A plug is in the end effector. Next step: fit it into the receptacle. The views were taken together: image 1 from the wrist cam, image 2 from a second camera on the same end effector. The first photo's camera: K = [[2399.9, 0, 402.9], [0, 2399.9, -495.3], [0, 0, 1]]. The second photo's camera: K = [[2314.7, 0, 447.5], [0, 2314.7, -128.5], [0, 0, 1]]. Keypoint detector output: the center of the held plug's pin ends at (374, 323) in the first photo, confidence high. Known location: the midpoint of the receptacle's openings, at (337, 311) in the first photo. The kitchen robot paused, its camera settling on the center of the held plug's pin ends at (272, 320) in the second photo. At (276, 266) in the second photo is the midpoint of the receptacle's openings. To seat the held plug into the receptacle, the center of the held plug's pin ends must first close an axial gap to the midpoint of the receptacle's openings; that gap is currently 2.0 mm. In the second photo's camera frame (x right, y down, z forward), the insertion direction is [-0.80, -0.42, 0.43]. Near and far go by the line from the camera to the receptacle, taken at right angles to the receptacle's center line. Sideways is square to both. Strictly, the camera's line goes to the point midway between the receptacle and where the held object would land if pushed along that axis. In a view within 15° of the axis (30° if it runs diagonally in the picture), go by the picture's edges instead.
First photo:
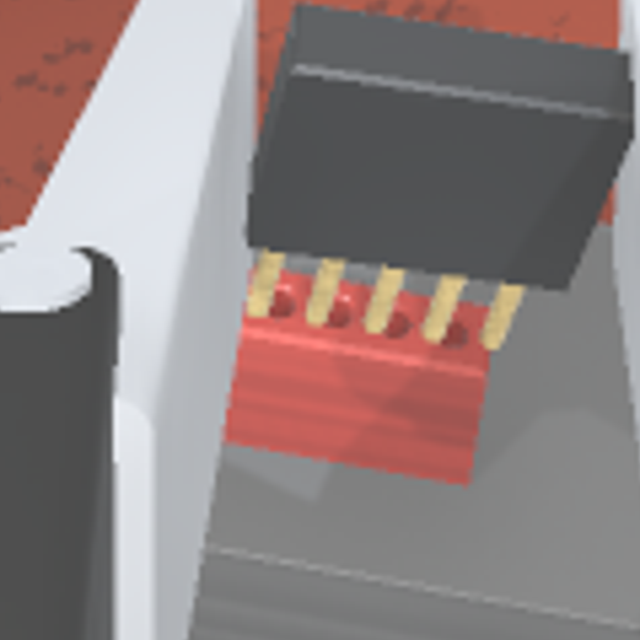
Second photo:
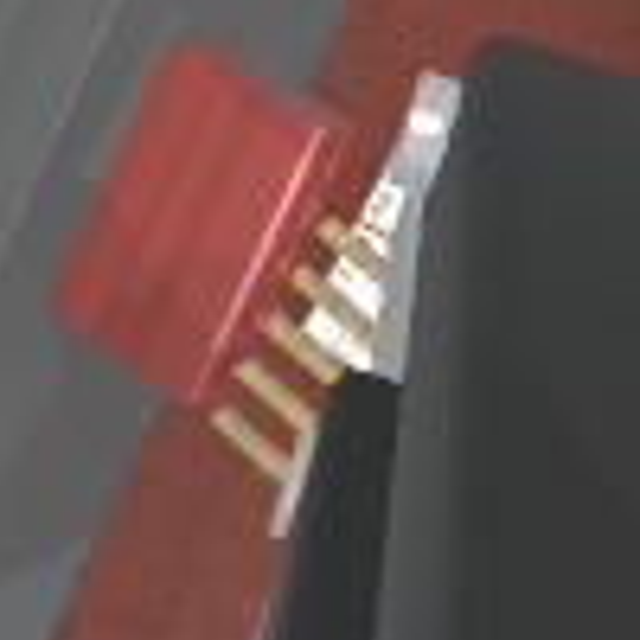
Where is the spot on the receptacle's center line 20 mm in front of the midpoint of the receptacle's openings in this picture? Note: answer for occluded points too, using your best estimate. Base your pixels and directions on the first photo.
(357, 102)
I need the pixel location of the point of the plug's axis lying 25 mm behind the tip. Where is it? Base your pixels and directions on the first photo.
(464, 66)
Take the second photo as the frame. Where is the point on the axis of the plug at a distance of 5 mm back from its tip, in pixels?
(332, 372)
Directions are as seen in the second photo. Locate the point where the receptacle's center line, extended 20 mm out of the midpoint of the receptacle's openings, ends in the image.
(547, 440)
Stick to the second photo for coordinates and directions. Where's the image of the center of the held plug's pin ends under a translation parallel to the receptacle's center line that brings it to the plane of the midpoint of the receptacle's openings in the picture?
(245, 303)
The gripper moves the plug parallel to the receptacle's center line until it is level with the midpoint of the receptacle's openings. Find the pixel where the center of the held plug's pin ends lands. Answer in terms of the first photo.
(372, 342)
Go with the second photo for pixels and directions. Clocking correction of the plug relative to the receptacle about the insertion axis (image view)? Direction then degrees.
CW 7 deg
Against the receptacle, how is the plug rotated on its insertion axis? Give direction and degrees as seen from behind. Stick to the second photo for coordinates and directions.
Anticlockwise 7°
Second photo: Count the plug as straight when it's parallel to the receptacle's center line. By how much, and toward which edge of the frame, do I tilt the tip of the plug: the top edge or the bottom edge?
7° toward the bottom edge
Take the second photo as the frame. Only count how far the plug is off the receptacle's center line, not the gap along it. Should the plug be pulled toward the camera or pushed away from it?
pushed
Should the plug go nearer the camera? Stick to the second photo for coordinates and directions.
No
